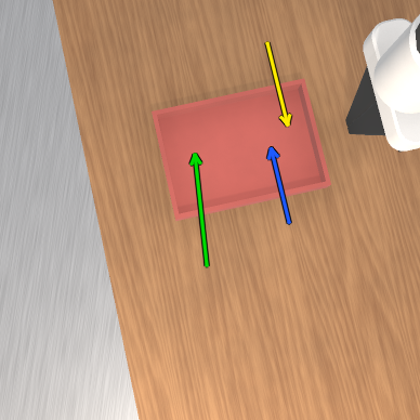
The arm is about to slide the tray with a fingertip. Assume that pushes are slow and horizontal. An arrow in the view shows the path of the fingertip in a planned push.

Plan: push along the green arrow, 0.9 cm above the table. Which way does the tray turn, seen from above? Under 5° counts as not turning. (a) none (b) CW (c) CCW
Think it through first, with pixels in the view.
The push goes from [206, 265] to [194, 154].
In the view, it goes mostly up.
The center of mass is at [239, 150].
The push's line passes left of the center of mass.
Pushing up, left of the center of mass, turns it clockwise.
Answer: b
